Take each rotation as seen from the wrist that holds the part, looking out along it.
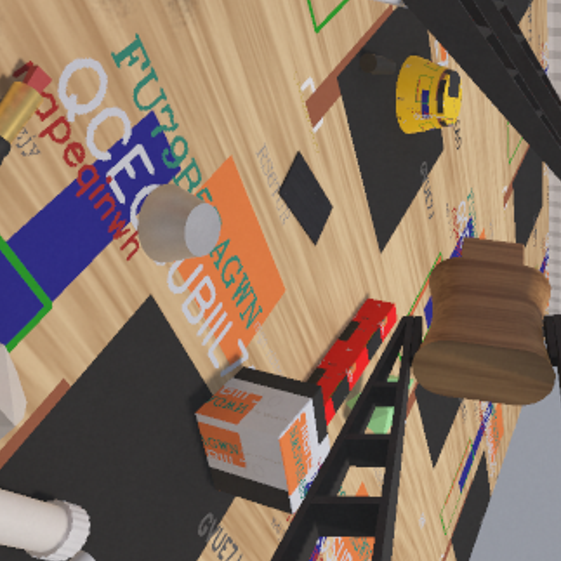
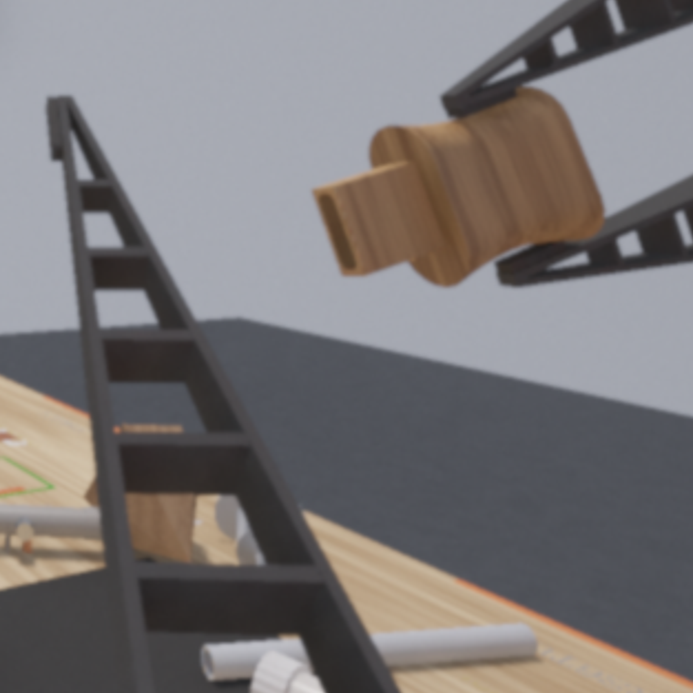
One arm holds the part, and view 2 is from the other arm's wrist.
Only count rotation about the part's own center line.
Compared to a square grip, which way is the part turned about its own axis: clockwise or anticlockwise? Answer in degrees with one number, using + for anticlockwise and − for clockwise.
-7.7
